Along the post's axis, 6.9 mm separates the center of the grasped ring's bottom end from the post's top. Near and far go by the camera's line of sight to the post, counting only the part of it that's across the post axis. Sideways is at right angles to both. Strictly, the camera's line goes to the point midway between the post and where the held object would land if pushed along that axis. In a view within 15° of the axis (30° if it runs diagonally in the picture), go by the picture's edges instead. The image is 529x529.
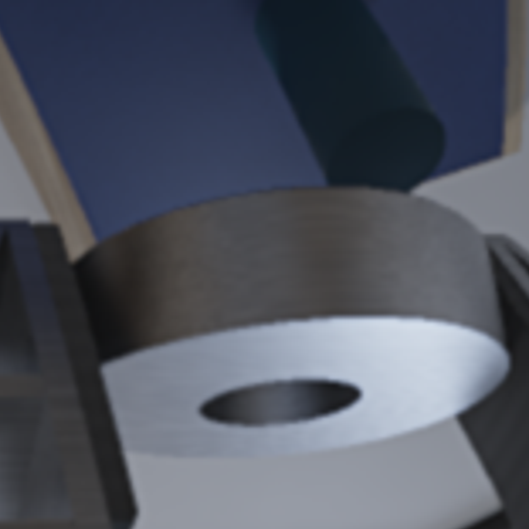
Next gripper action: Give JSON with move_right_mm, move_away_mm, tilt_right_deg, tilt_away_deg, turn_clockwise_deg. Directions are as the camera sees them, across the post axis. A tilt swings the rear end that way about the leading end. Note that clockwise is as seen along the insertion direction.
{"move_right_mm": 14.2, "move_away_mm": -1.3, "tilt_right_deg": 13, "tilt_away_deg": -11, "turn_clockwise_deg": 0}
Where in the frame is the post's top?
(387, 159)
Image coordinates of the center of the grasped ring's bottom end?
(270, 293)
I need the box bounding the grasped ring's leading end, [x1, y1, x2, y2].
[50, 183, 486, 365]
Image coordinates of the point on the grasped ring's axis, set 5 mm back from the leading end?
(276, 349)
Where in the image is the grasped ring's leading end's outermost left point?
(69, 332)
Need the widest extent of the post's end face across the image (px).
130 px
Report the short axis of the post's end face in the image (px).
85 px
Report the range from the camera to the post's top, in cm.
8.6 cm
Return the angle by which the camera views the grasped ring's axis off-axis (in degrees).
68°
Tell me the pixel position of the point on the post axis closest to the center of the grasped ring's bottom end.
(417, 218)
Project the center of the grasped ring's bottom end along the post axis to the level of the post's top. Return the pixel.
(249, 233)
